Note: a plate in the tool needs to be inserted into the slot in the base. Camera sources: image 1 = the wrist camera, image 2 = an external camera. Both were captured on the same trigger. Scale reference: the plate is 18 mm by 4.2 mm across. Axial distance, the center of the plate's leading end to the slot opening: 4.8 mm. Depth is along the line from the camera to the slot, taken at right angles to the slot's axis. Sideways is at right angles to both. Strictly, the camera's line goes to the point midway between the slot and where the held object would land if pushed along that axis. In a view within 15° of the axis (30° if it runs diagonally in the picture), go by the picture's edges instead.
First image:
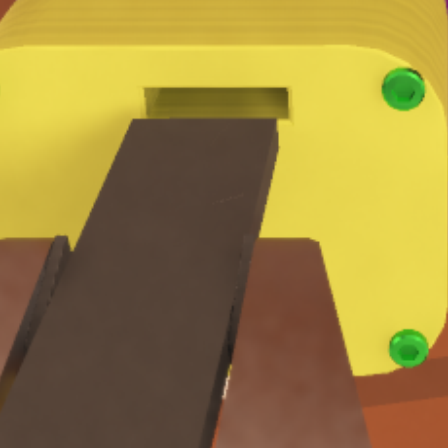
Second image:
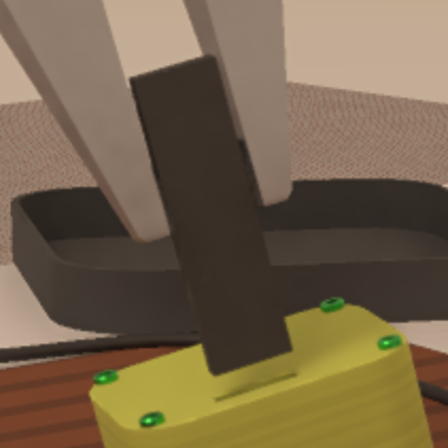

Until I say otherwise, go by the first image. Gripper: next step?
Move the plate 1.5 mm to the near side. Then slide it straight in.
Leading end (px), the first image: [206, 132]
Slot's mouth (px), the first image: [216, 105]
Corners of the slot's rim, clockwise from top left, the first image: [142, 89], [287, 89], [289, 122], [146, 122]
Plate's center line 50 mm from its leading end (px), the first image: [127, 367]
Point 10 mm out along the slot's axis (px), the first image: [203, 141]
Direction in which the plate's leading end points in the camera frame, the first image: [0.01, -0.45, 0.89]
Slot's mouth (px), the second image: [256, 385]
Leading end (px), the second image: [251, 362]
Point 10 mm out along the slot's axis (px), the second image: [244, 341]
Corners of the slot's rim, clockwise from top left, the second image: [212, 396], [292, 369], [299, 374], [218, 401]
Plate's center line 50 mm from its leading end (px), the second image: [191, 139]
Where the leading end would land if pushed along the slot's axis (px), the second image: [256, 383]
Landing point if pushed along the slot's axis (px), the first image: [212, 115]
